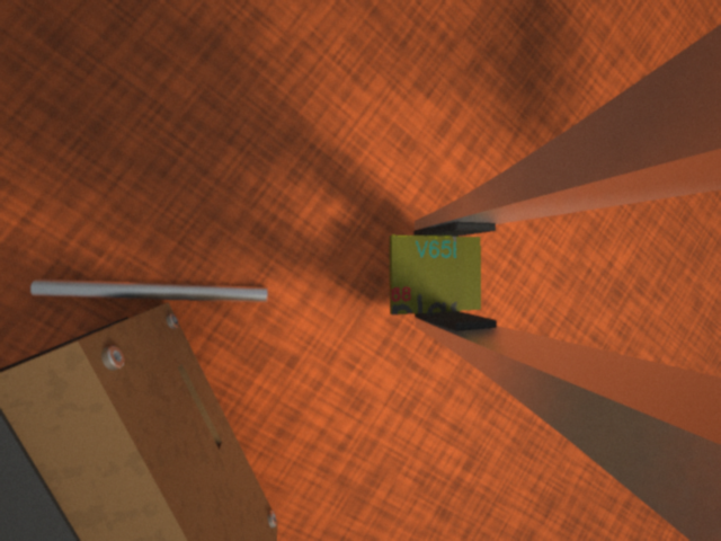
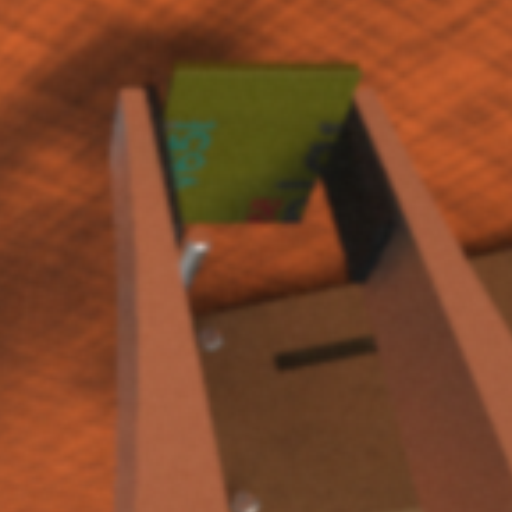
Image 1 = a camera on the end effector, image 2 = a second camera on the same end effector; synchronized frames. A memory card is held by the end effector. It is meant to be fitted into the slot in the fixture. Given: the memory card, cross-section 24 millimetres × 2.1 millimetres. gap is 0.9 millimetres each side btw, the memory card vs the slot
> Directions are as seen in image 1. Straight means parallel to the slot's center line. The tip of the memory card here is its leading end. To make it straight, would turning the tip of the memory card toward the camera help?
No

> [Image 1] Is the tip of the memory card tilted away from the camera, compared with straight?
No

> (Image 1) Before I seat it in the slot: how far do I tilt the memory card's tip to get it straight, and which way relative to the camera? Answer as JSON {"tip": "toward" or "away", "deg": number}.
{"tip": "away", "deg": 9.9}

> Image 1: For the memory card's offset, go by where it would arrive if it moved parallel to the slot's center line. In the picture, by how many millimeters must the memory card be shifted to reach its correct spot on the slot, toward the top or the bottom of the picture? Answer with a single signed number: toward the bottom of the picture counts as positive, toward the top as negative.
+10.9 mm

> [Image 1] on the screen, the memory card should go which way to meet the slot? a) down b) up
a

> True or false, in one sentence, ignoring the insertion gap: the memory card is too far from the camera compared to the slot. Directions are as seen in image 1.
False, it is not too far from the camera.

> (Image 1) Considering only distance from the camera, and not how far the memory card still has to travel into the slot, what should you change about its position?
Move it farther from the camera

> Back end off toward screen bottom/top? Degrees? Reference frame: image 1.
Toward screen bottom, 20.9°

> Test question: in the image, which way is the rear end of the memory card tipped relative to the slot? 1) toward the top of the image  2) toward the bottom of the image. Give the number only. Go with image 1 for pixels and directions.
2
